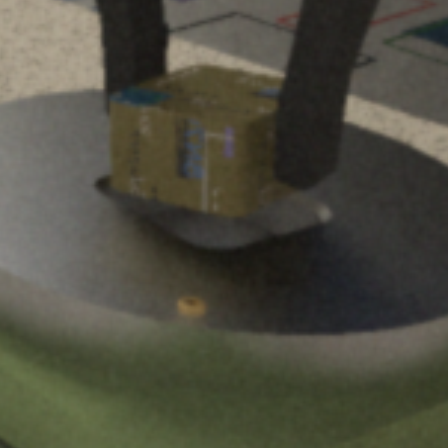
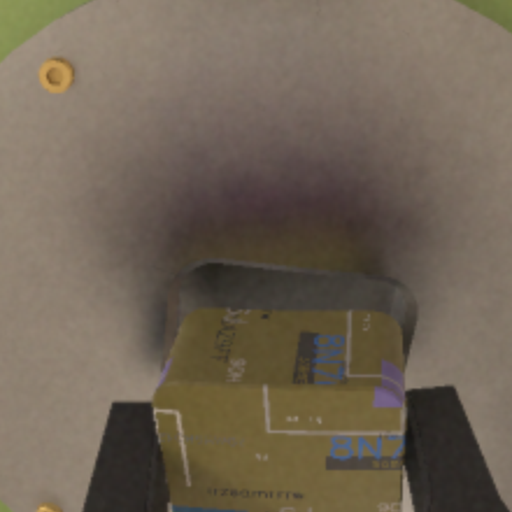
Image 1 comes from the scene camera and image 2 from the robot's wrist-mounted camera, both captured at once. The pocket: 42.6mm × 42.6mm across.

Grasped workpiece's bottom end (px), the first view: (216, 181)
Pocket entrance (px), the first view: (212, 198)
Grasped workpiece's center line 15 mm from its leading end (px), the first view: (216, 122)
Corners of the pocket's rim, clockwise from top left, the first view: (90, 183), (214, 154), (335, 214), (210, 249)
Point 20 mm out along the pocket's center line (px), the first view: (223, 122)
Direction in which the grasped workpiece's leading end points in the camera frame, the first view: [0.02, 0.93, 0.36]
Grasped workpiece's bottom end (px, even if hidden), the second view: (293, 396)
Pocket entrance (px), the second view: (284, 373)
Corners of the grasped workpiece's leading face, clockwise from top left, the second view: (181, 307), (400, 311), (394, 471), (202, 465)
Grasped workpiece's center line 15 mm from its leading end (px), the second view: (285, 449)
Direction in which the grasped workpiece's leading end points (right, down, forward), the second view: [0.07, -0.25, 0.97]
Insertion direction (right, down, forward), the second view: [-0.06, -0.22, 0.97]
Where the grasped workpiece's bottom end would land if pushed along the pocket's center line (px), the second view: (292, 380)
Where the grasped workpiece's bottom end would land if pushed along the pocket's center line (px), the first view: (213, 202)

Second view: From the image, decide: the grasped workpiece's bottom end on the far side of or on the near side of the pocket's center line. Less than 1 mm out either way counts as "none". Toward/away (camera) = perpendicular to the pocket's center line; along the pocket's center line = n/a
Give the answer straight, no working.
Far side

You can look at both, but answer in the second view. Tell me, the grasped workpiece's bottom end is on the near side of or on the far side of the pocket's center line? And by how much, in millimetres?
Far side, 1.8 mm

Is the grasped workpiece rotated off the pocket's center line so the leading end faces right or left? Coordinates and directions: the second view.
Right

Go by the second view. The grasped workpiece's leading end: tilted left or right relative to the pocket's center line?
Right

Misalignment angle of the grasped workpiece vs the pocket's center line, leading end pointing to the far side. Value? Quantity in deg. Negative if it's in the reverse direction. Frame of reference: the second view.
-2

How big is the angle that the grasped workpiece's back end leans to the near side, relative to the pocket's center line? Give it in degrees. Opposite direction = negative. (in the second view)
-2

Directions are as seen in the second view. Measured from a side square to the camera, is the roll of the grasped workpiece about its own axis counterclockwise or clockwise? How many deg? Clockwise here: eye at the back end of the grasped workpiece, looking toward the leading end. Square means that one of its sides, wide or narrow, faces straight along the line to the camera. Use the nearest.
Counterclockwise, 9 deg

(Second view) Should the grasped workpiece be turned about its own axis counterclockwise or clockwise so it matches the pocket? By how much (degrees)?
Clockwise, 10 deg

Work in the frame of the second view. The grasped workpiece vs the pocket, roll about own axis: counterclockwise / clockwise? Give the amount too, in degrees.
Counterclockwise, 10 deg
